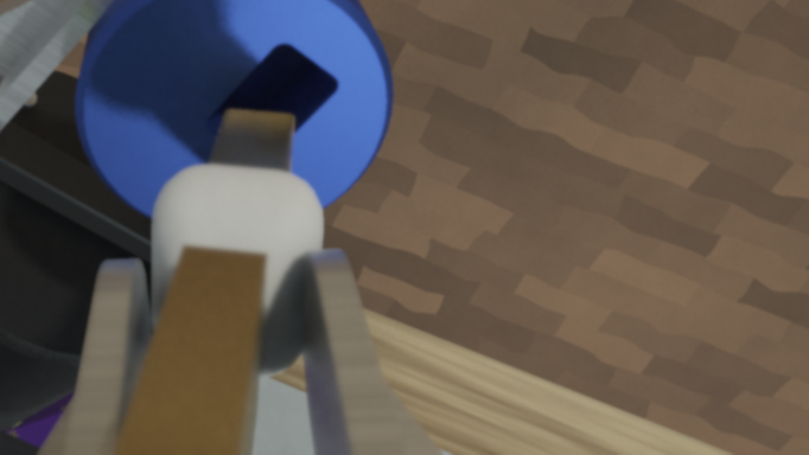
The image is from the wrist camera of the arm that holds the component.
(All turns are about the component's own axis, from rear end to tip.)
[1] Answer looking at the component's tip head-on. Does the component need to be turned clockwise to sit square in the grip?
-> Yes
